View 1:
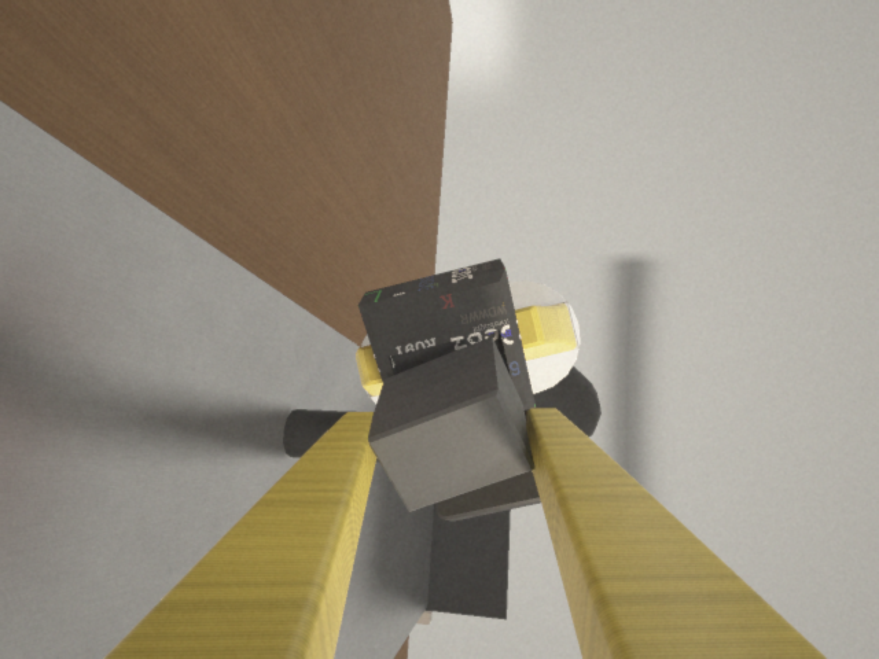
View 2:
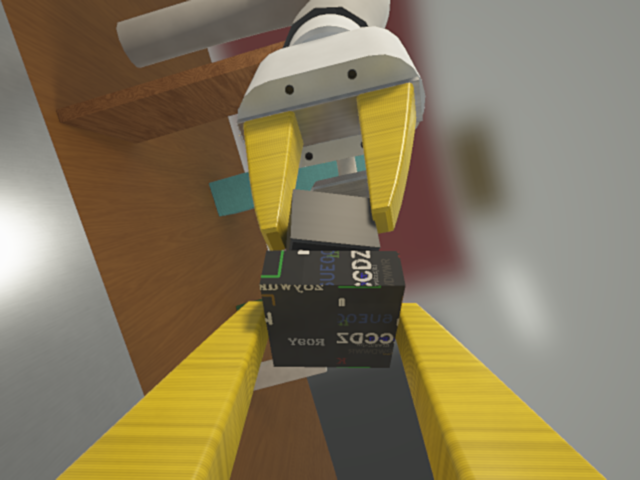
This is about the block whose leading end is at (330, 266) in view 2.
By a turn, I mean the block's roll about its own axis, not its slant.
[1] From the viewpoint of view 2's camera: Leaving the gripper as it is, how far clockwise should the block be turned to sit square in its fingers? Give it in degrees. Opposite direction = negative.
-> -23
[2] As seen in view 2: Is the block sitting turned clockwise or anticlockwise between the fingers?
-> clockwise
